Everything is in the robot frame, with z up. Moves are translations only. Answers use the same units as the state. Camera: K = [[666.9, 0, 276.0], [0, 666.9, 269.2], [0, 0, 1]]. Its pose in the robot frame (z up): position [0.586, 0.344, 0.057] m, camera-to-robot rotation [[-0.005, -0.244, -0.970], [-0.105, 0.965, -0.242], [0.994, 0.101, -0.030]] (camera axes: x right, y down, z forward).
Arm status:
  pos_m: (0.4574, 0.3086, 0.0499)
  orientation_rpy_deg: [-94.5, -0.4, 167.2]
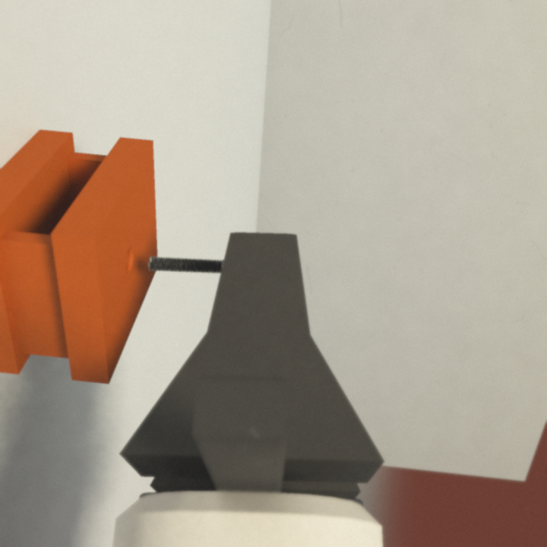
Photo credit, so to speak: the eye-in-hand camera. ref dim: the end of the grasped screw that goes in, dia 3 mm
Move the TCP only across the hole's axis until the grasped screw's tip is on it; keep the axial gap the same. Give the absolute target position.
(0.4597, 0.3088, 0.0499)

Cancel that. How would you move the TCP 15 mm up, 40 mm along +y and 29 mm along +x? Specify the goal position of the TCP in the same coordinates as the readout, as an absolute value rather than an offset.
(0.4864, 0.3486, 0.0649)
